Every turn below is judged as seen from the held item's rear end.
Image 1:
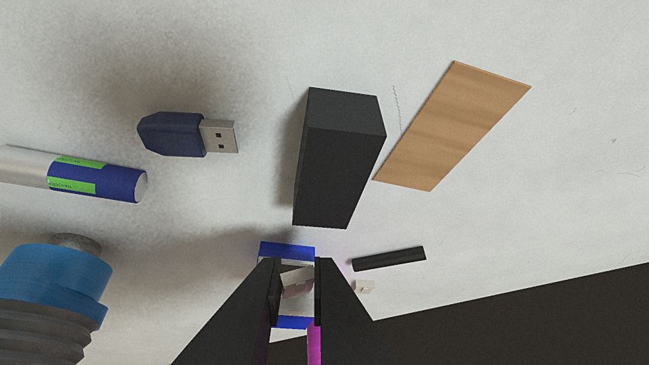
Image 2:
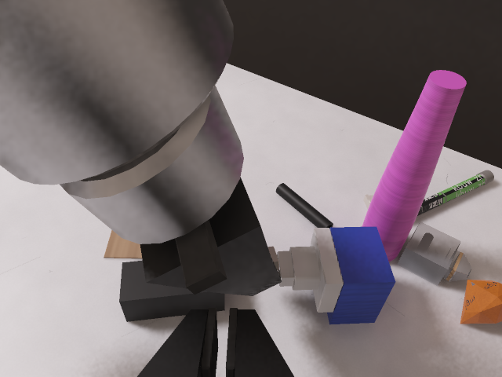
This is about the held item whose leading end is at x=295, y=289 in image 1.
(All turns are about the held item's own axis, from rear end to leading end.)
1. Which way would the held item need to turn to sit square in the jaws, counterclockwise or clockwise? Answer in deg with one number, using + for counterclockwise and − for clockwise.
-20
